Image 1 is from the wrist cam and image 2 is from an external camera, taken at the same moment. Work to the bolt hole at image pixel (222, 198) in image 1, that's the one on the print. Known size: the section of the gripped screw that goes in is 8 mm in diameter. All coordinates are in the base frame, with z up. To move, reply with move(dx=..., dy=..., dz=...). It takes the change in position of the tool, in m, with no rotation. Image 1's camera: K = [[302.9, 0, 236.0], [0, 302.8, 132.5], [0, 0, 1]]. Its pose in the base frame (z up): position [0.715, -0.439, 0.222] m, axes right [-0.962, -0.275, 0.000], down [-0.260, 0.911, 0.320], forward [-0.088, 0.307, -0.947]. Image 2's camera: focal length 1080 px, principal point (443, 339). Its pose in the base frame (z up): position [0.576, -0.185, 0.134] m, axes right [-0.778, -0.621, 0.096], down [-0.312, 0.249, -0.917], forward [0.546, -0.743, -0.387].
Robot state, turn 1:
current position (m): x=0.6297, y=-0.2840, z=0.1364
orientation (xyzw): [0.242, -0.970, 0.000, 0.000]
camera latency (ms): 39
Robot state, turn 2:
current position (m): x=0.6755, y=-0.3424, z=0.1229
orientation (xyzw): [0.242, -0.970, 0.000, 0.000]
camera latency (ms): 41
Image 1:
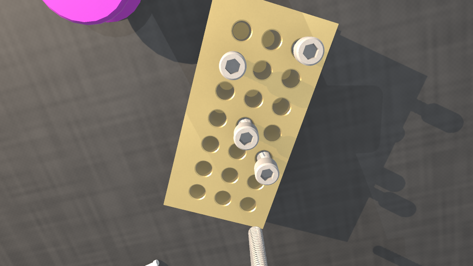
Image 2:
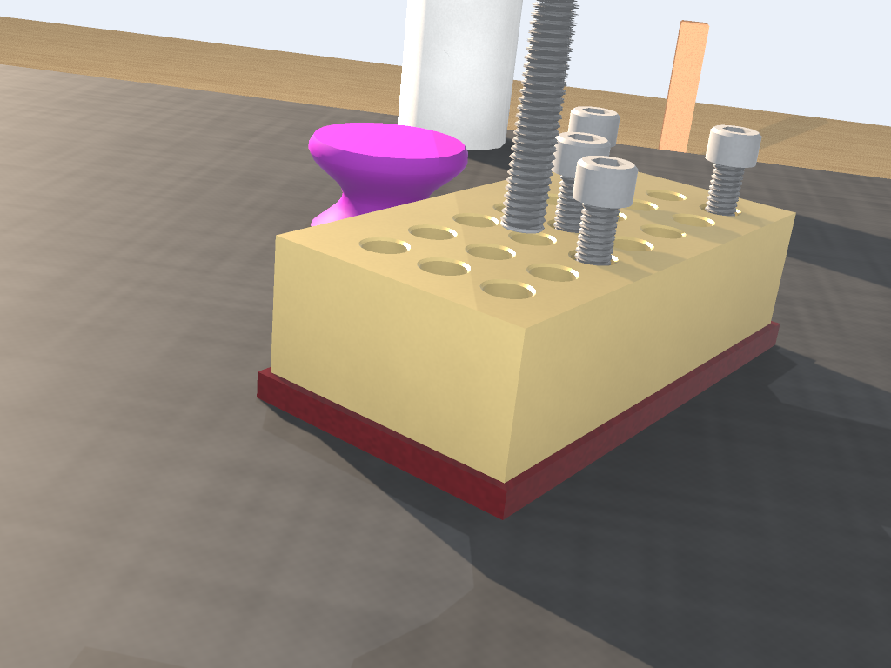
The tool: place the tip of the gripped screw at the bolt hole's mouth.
move(dx=0.0212, dy=-0.0068, dz=-0.0149)
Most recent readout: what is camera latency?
41 ms
